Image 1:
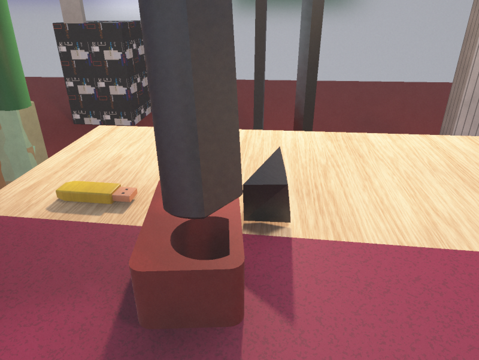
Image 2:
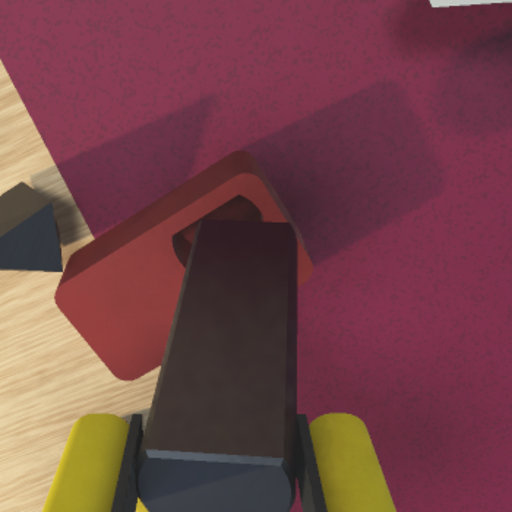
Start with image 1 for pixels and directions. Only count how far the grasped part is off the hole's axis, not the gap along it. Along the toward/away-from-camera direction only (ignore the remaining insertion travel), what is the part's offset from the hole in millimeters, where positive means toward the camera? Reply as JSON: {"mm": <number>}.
{"mm": 8.1}

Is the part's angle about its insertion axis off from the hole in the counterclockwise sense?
No.

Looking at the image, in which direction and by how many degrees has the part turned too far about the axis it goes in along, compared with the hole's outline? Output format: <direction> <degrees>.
clockwise 32

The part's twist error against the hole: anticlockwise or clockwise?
The twist error is clockwise.

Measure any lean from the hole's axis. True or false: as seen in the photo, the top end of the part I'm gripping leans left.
True

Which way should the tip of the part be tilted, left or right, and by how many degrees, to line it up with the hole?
Left, 2 degrees

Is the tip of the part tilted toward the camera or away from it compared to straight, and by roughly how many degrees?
Toward the camera, 10°

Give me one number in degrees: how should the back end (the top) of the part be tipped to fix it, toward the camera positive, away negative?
+10°

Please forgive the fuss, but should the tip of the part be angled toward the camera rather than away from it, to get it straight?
No
